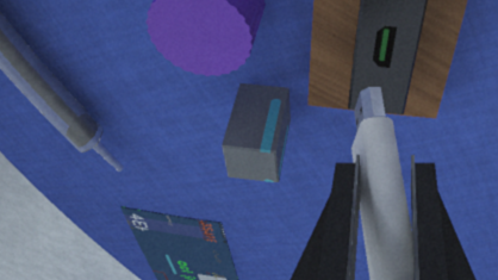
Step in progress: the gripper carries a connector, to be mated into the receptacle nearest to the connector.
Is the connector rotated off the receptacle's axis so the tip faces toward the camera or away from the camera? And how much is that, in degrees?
17° toward
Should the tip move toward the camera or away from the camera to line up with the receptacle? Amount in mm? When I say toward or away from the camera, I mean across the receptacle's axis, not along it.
0.6 mm away
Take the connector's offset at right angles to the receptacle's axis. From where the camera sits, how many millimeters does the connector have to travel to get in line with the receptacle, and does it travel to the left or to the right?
4.0 mm, to the right
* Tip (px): (366, 100)
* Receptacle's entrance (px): (384, 47)
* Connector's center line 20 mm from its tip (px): (377, 176)
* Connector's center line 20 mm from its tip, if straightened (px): (362, 164)
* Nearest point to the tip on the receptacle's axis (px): (382, 102)
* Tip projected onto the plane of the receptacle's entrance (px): (369, 44)
